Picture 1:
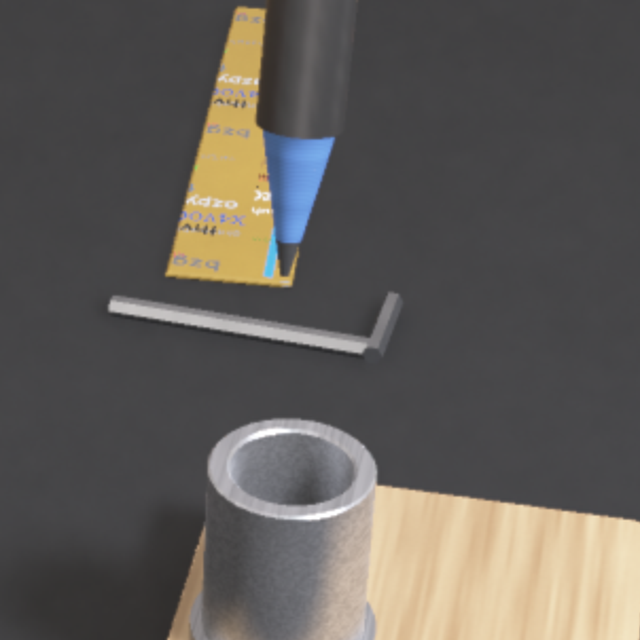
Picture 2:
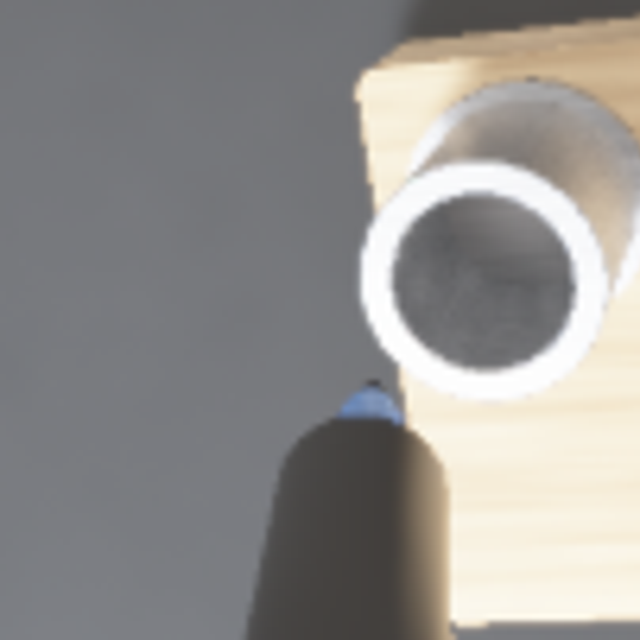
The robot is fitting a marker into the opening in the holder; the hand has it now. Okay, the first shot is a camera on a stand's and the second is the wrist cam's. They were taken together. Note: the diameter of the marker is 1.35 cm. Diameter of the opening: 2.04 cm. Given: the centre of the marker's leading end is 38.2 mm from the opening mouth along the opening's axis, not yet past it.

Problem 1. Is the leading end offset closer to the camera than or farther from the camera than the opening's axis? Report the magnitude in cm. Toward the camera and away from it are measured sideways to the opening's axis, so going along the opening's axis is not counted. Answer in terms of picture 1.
0.2 cm closer
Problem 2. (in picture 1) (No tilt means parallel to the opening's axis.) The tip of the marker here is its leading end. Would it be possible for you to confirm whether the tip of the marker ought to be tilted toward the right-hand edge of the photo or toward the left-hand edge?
It ought to be tilted toward the right-hand edge.
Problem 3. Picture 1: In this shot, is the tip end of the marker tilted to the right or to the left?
It's tilted to the left.
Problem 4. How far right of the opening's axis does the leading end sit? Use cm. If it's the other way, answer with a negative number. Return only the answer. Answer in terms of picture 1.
-0.3
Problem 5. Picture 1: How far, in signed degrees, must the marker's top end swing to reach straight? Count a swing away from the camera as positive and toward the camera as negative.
-11°
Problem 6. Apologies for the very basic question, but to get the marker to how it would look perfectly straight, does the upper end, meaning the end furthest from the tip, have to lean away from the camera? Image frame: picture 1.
No
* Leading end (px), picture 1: (284, 275)
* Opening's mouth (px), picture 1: (292, 466)
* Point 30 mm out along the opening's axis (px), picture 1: (301, 312)
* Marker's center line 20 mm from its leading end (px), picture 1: (296, 153)
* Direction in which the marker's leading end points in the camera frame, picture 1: [-0.08, 0.93, 0.36]
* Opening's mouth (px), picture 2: (482, 284)
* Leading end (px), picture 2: (373, 386)
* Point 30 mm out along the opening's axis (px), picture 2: (426, 379)
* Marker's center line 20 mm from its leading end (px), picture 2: (364, 472)
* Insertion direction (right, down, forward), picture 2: [0.21, -0.35, 0.92]
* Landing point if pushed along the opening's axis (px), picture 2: (454, 264)
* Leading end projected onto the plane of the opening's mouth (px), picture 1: (273, 474)
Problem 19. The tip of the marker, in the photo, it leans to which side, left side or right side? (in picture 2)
left
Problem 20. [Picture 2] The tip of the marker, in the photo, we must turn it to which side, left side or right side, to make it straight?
right
